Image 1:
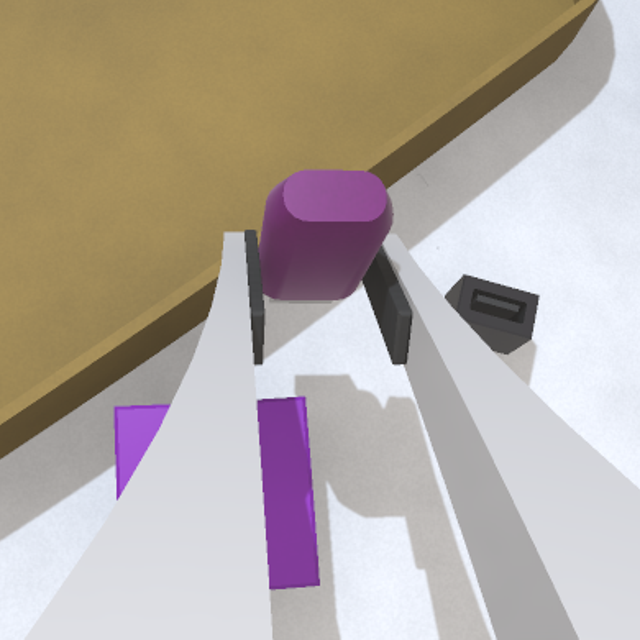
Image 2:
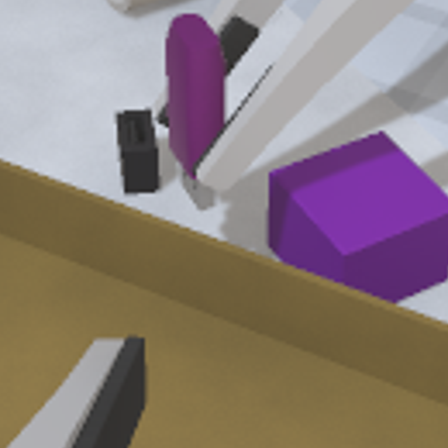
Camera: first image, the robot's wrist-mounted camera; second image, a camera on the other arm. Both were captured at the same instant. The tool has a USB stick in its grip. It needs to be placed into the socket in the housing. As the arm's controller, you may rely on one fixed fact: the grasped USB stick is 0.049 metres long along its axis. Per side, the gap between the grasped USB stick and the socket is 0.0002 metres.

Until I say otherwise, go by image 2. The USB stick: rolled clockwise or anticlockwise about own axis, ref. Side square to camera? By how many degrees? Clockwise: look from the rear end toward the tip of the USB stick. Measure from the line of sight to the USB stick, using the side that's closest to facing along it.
Unclear from this view: somewhere between 12° anticlockwise and 42° anticlockwise. A closer look or another angle would help.
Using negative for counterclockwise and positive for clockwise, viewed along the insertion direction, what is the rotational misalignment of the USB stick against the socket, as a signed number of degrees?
-16°
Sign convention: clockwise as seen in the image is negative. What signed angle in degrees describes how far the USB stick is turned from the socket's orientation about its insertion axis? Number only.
16
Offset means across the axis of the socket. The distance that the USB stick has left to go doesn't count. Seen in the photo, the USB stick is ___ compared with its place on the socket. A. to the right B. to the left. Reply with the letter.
A
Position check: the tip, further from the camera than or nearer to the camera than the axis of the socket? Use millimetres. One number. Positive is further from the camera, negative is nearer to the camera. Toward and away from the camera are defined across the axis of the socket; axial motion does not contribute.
-40
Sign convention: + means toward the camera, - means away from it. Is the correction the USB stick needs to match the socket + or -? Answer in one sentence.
The correction is -.
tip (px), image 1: (300, 292)
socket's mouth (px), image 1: (498, 306)
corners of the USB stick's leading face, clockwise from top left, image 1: (269, 280), (331, 281), (332, 303), (269, 303)
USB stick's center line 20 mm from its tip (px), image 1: (312, 260)
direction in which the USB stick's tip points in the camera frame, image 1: [0.00, 0.41, 0.91]
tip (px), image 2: (198, 195)
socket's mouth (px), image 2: (136, 128)
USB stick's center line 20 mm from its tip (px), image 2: (197, 132)
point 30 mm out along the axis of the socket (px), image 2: (130, 39)
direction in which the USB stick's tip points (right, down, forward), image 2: [-0.07, 0.72, 0.69]
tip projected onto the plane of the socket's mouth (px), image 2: (198, 225)
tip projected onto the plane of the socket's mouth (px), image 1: (295, 306)
